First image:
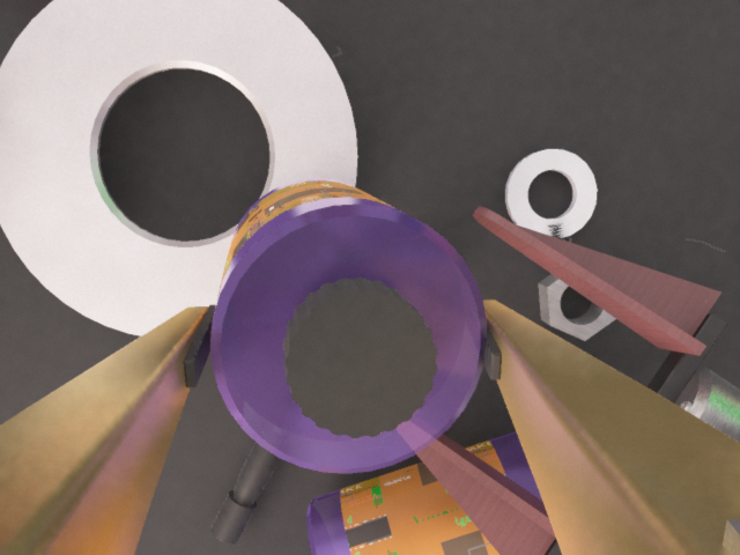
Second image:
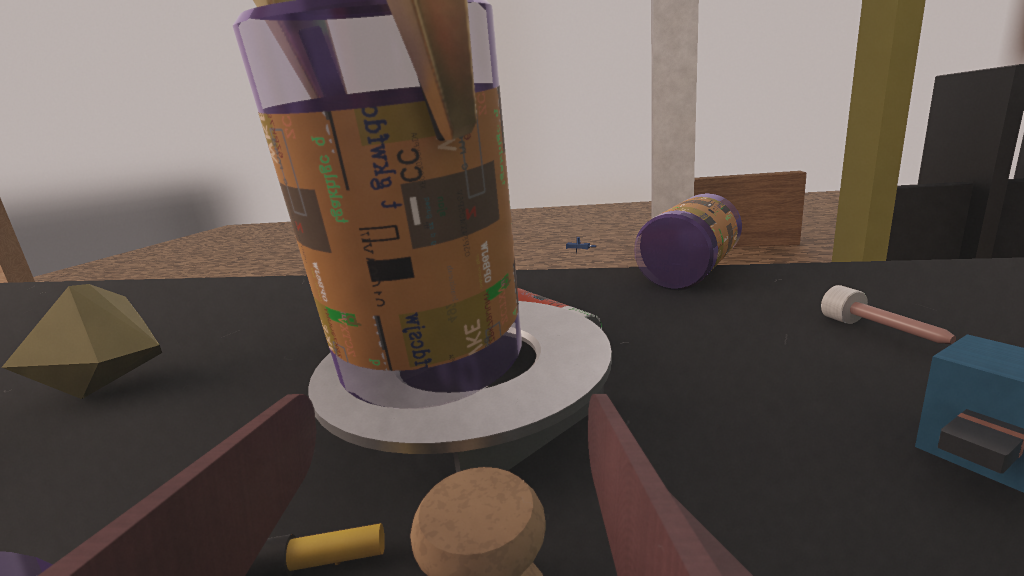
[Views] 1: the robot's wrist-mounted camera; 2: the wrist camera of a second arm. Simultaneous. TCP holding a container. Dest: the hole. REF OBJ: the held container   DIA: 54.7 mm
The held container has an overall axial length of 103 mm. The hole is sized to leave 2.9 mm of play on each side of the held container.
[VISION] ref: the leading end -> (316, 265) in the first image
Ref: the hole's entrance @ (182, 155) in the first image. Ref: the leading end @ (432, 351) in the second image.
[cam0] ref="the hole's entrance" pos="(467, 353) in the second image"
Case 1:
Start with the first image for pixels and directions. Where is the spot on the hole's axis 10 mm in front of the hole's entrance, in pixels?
(175, 153)

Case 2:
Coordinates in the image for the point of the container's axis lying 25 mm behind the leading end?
(323, 280)

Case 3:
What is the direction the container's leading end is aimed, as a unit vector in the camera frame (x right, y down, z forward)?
[-0.14, -0.19, 0.97]

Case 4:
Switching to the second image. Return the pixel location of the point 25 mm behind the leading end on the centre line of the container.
(417, 277)

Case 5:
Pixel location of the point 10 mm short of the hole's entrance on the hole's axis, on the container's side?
(465, 333)

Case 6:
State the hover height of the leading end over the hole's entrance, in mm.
30

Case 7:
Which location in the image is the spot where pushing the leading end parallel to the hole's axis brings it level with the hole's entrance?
(445, 437)

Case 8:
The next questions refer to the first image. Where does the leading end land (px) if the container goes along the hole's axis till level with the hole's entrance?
(320, 257)

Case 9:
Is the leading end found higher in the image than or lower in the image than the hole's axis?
Lower

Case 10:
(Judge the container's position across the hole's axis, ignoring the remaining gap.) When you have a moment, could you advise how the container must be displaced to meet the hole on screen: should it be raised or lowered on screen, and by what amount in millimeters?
Raised, 36 mm

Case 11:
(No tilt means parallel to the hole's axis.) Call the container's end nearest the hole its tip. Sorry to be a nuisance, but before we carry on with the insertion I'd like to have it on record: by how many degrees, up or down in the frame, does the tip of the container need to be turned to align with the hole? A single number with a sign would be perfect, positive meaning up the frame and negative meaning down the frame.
-5°

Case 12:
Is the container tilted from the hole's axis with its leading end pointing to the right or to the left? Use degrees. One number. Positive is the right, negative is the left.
-7

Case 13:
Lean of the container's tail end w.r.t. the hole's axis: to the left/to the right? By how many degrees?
7° right

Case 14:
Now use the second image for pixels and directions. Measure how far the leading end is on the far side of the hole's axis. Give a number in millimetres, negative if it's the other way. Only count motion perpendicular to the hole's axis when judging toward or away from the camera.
-58

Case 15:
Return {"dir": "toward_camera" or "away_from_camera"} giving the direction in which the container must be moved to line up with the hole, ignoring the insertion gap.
{"dir": "away_from_camera"}
